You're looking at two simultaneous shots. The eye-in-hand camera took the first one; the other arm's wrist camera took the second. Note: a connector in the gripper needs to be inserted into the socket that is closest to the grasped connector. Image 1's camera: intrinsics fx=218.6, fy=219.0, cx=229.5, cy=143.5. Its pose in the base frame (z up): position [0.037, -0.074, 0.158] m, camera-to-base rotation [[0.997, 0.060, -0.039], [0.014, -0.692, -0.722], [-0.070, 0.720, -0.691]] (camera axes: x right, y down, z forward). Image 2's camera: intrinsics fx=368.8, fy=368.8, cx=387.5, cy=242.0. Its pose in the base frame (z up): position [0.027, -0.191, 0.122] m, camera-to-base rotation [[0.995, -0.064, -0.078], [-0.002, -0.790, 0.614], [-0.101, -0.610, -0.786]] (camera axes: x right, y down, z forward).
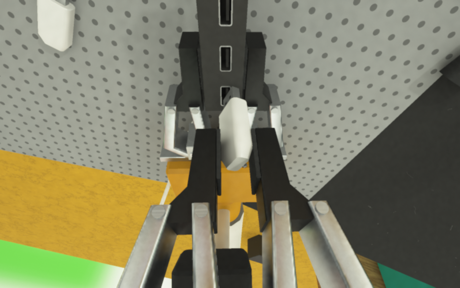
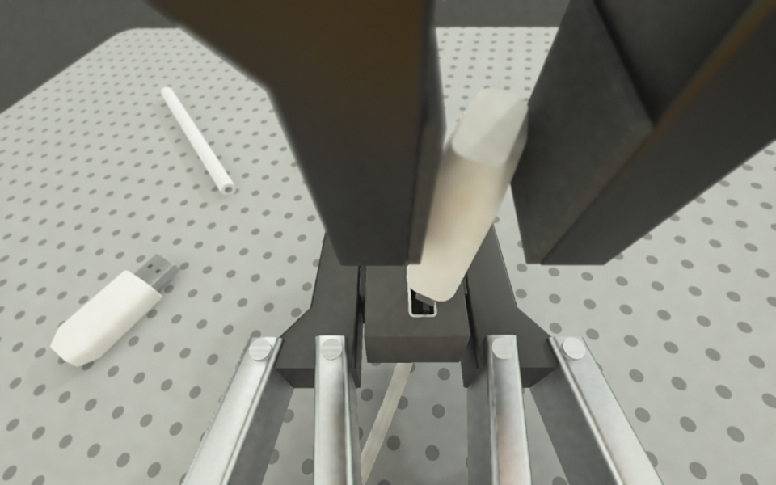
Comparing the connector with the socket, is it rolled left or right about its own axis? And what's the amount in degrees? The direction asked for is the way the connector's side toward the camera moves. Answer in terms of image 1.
Right, 26°
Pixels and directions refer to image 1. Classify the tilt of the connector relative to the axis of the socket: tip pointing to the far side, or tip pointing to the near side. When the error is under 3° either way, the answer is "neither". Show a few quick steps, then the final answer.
If it were straight, the connector would be seen about 34° from end-on
It's seen about 43° from end-on
Its tail end leans 43 - 34 = 9° to the far side, so its tip points to the near side
So: Near side
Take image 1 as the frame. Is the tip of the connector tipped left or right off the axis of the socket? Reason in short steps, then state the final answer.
Tip at (230, 94)
30 mm back along its center line: (234, 135)
If it were straight, that would be at (232, 129)
The difference has a component of 1.7 px right
At about 2.02 px/mm, that's 1.7 / 2.02 = 0.8 mm
Its tail end leans asin(0.8 / 30) = 2° that way, so its tip points left
So: Left
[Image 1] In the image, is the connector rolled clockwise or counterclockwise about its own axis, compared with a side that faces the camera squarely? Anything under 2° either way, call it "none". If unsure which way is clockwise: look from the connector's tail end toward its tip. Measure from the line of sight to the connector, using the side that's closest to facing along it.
Clockwise
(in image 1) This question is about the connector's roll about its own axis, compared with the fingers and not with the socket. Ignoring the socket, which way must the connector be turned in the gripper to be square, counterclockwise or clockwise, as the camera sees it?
It must be turned counterclockwise in the gripper.
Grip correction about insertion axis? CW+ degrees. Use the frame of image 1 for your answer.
-26°
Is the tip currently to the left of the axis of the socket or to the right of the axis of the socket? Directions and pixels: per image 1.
Right
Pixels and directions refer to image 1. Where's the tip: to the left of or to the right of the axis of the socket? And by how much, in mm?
Right, 3.0 mm
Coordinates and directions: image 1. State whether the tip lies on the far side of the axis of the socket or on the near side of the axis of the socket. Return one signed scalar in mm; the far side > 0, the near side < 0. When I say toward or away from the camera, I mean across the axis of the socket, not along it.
-1.7
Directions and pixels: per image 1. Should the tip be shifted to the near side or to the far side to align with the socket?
Far side
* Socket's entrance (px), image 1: (225, 96)
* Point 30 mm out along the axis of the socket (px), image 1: (226, 131)
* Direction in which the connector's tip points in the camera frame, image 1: [-0.06, -0.82, 0.57]
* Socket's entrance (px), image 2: (421, 289)
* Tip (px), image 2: (434, 280)
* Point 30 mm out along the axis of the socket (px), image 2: (434, 195)
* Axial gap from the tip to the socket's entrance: 1.0 mm
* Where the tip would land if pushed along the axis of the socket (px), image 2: (433, 282)
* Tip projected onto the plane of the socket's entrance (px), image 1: (230, 93)
